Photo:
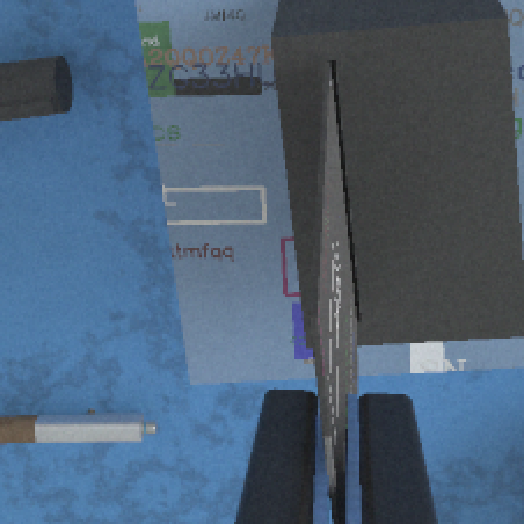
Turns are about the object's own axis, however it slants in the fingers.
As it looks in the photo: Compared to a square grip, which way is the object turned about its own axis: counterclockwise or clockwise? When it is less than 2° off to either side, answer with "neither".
counterclockwise
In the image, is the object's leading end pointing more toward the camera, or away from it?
away
